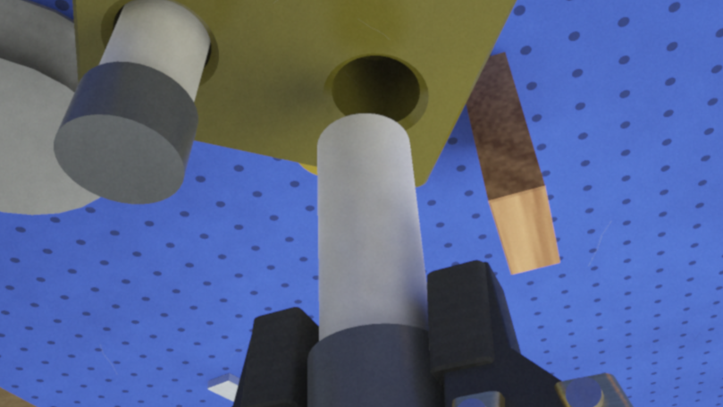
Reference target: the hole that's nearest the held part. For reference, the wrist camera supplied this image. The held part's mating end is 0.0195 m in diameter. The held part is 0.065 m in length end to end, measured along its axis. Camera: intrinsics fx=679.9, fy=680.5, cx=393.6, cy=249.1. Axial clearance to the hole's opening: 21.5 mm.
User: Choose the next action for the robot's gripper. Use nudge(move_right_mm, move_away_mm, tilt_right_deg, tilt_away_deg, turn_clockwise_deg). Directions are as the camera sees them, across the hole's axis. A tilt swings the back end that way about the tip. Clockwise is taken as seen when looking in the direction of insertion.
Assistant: nudge(2.4, 5.1, -4, -2, 0)
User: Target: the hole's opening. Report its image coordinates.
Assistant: [375, 98]
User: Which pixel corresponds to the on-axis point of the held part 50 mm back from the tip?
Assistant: [377, 357]
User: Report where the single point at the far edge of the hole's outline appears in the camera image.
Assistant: [374, 131]
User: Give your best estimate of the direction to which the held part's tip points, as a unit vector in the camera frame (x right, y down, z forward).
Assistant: [-0.07, -0.81, 0.58]
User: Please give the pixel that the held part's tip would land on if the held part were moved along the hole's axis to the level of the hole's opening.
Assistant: [365, 80]
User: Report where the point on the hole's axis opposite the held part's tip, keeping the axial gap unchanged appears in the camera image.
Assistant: [374, 162]
